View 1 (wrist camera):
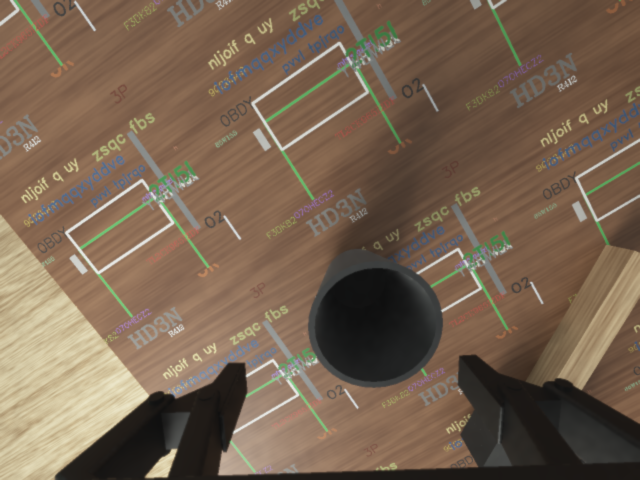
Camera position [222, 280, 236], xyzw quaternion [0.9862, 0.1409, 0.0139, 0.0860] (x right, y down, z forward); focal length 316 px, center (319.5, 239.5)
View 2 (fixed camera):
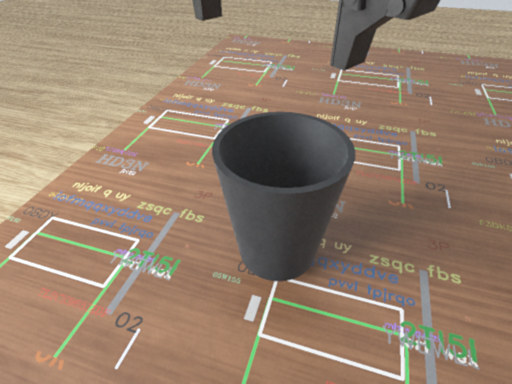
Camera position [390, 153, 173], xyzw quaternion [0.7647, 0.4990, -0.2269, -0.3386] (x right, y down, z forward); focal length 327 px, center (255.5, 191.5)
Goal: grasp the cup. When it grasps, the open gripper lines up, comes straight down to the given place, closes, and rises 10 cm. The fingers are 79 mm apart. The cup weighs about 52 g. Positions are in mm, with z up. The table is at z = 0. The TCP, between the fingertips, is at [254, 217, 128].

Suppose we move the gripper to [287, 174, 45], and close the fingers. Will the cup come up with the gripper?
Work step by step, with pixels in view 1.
Open fingertips: [309, 370] and [428, 366]
Their height above the table: 45 mm
Way in: clear.
Between the pads: nothing. They close 6 mm to the side of it.
Answer: No

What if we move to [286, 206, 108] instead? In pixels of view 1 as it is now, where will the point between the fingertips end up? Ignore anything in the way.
[409, 386]

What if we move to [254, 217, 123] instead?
[351, 366]

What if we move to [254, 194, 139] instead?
[336, 449]

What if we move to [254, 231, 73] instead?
[349, 290]

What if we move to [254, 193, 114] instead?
[332, 403]

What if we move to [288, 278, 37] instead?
[417, 216]

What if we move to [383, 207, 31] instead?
[510, 351]

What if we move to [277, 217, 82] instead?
[386, 333]
